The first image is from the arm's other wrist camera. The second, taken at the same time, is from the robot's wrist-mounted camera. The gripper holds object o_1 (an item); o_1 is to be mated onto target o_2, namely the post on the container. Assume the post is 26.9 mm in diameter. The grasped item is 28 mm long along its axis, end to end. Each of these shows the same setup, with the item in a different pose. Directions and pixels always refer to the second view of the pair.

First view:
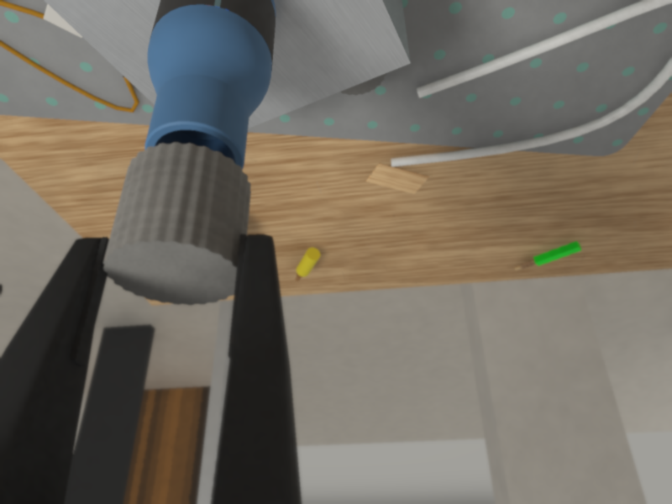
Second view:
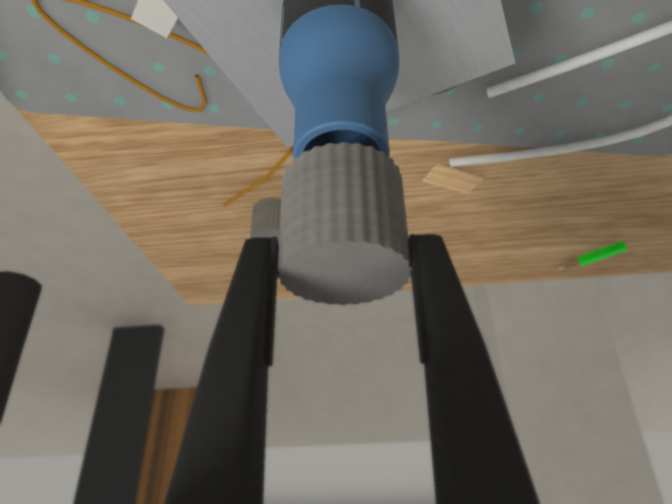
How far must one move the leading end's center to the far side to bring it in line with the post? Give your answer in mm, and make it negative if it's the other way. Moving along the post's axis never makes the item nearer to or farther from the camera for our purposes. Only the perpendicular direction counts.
0.0

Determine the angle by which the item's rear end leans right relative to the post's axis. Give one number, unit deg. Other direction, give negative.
0
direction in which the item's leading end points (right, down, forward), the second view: [-0.01, -0.85, 0.52]
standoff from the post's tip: 9.2 mm

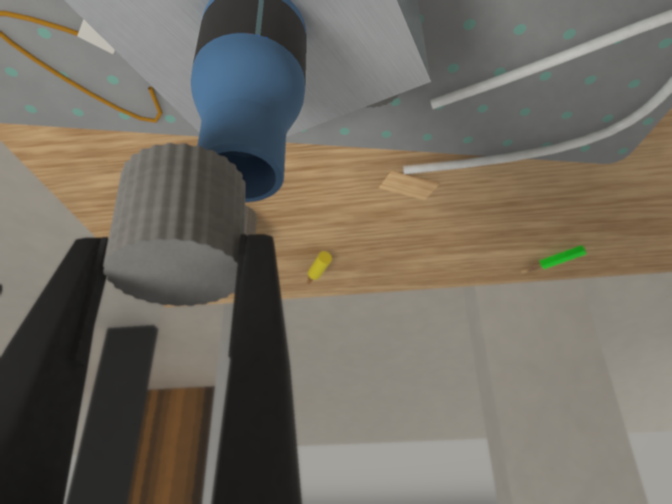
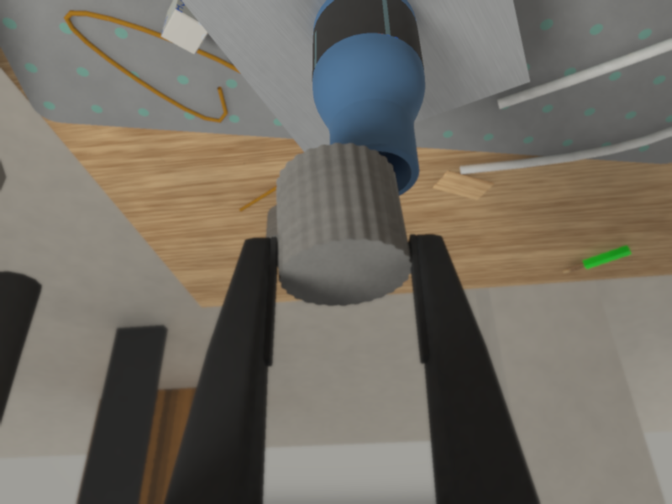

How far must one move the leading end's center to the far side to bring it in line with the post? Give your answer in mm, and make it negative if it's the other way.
11.7

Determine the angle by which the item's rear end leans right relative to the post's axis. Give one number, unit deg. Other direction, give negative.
4
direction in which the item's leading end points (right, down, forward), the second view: [-0.08, -0.84, 0.53]
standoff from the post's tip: 12.1 mm

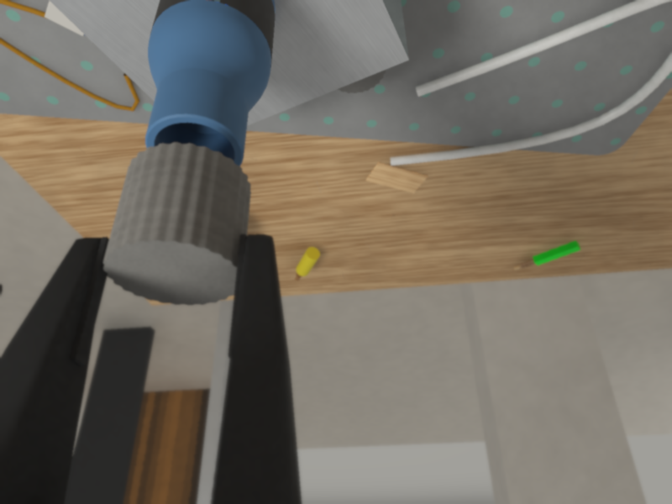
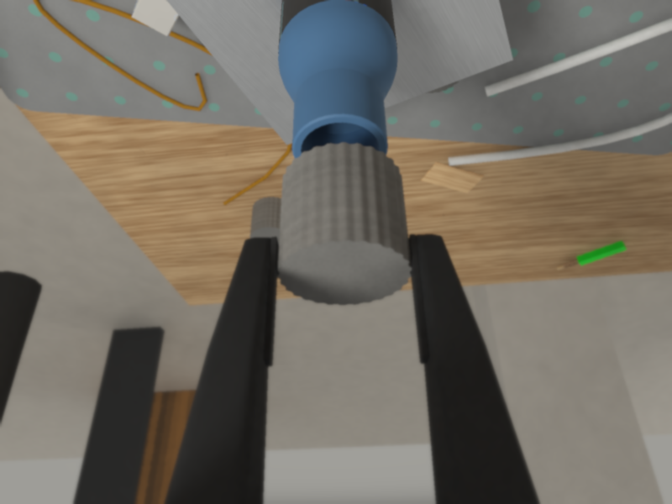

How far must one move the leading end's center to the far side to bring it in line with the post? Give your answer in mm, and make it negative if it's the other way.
-0.3

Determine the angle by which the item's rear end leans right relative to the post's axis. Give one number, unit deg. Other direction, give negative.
0
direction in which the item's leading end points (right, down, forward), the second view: [-0.01, -0.85, 0.52]
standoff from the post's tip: 11.7 mm
